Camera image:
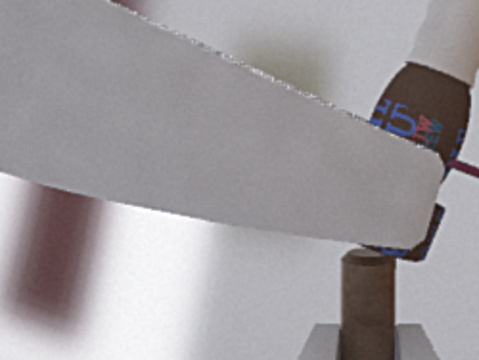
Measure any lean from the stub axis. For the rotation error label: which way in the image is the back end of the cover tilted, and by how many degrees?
Right, 21.7°
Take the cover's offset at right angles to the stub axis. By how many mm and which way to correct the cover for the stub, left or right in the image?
0.6 mm left
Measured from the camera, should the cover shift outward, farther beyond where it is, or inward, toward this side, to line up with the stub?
Outward
